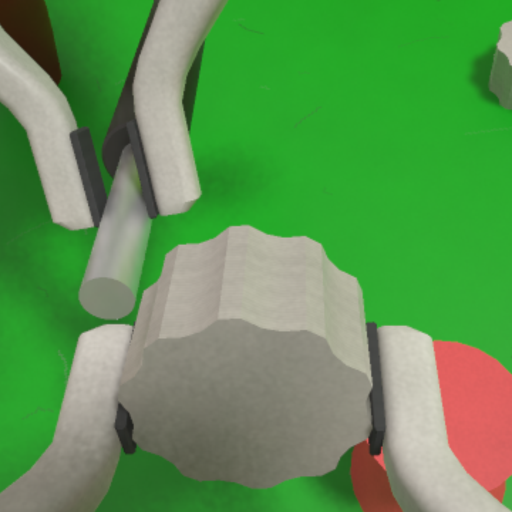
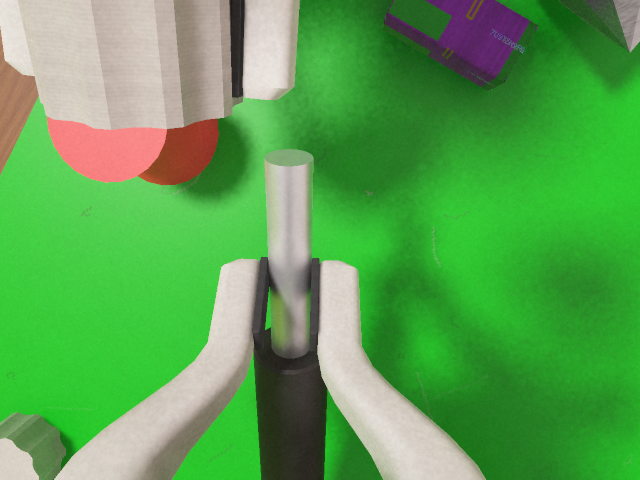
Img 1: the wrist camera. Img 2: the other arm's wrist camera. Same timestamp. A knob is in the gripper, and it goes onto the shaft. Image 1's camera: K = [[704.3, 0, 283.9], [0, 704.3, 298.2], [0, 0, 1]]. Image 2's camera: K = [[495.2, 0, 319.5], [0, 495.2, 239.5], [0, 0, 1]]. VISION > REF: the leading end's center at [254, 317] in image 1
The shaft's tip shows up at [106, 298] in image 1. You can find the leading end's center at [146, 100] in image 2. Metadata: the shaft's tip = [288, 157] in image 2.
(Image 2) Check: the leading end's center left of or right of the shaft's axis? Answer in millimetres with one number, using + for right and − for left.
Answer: -23
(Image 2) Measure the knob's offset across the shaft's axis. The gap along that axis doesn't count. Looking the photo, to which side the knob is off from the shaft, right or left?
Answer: Left
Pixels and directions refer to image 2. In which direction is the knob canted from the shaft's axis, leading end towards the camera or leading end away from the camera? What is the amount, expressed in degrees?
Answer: away, 1 deg
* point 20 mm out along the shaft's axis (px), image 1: [81, 397]
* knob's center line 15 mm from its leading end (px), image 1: [248, 398]
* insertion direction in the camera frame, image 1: [-0.02, -0.65, 0.76]
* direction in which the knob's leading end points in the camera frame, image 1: [0.01, -0.65, 0.76]
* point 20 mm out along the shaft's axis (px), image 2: [287, 33]
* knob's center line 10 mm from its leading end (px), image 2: [138, 34]
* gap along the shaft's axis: 9 mm
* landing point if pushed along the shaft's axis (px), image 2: [155, 155]
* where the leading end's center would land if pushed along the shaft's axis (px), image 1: [254, 275]
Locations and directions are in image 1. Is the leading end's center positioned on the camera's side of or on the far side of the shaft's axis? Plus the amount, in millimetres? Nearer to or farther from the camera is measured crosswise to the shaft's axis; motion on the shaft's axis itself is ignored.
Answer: camera's side, 9 mm
